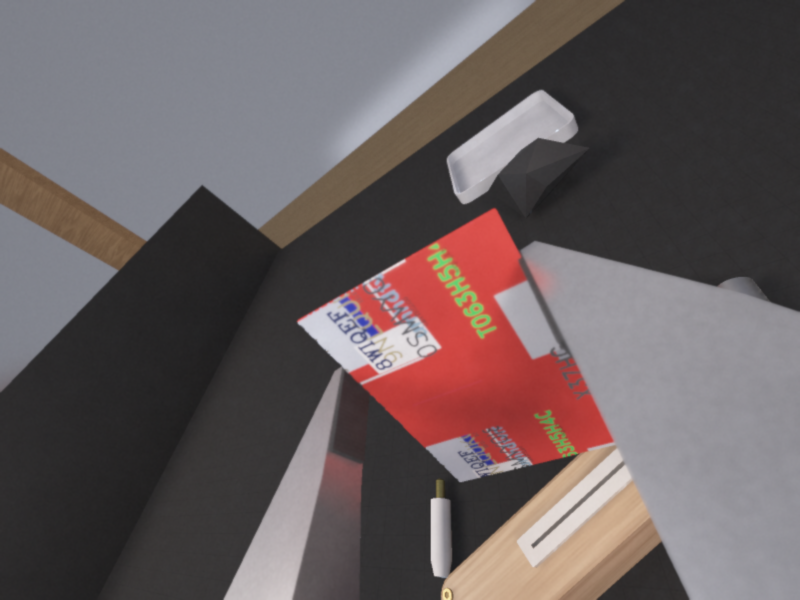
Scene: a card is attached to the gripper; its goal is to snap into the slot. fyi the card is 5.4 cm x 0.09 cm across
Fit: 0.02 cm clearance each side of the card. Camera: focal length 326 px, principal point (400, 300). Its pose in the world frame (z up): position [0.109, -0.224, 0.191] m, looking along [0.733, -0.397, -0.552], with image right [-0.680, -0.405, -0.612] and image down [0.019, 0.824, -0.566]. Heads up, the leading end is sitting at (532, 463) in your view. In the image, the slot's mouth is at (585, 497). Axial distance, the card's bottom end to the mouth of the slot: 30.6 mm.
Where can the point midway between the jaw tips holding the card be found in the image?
(429, 325)
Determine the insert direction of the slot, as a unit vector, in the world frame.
[0.00, 0.00, -1.00]
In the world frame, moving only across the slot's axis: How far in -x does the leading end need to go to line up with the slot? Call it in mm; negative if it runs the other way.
8.3
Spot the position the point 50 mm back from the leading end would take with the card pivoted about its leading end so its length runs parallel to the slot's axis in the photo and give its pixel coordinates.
(454, 406)
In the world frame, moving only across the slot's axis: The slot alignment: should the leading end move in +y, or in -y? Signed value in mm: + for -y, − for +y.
-0.7
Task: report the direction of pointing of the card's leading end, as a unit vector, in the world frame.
[-0.06, 0.19, -0.98]
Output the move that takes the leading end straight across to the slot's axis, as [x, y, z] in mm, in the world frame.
[-8.3, 0.7, 0.0]
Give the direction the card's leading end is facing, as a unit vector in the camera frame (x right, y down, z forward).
[0.56, 0.71, 0.42]
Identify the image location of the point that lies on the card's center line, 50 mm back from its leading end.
(460, 371)
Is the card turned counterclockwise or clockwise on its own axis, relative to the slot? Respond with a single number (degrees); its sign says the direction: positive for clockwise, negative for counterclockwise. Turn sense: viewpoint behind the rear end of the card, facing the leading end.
25
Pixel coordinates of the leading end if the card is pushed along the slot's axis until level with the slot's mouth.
(562, 486)
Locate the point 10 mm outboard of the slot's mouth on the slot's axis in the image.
(577, 491)
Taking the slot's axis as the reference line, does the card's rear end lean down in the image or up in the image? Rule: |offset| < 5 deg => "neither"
up
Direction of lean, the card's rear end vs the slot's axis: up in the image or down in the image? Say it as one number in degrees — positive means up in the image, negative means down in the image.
11
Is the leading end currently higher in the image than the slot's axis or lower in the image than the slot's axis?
higher
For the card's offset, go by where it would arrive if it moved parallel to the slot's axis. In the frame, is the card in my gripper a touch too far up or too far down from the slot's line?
up
